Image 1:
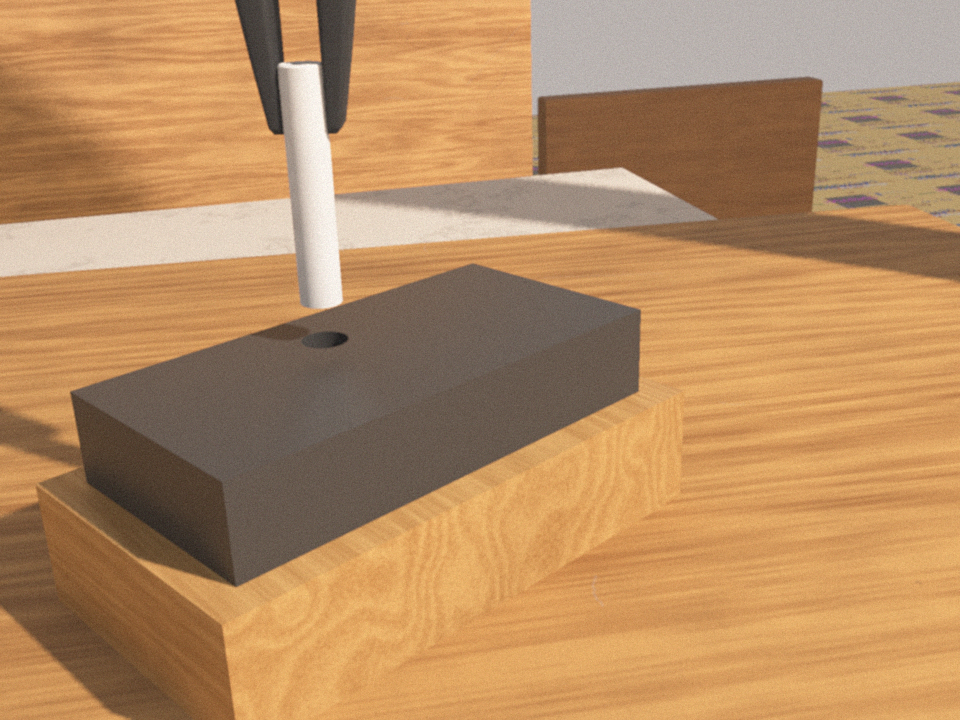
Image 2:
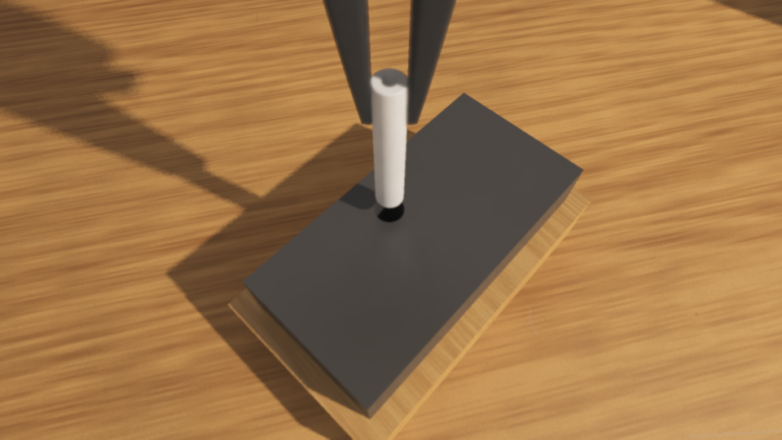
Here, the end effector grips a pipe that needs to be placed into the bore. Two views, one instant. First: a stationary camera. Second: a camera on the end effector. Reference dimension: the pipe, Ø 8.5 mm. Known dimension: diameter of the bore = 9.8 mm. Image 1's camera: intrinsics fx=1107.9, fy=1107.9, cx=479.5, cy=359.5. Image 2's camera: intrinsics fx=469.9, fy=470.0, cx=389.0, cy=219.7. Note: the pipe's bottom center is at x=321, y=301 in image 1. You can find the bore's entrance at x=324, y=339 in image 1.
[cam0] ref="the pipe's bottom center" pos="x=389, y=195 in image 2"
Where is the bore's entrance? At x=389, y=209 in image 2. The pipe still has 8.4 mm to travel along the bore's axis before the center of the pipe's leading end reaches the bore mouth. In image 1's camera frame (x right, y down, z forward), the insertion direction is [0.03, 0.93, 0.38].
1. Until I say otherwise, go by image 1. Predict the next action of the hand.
It's lined up and straight, so guide it straight in.
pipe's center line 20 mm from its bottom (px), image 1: x=312, y=205
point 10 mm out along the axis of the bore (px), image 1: x=320, y=293
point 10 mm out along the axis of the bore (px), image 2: x=389, y=192
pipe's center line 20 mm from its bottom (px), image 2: x=389, y=155
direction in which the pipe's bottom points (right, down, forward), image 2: [0.00, 0.49, 0.87]
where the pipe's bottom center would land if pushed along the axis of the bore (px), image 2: x=389, y=209
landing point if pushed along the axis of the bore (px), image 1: x=324, y=340
